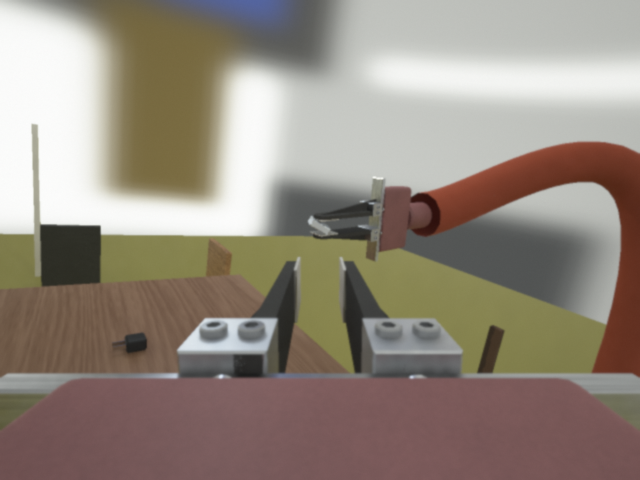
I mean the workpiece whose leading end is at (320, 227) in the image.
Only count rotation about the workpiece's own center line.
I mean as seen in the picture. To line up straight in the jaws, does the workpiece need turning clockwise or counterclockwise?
counterclockwise
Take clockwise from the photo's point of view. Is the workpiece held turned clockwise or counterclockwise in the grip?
clockwise
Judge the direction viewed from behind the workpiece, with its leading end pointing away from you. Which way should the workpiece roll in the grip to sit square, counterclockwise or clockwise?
clockwise
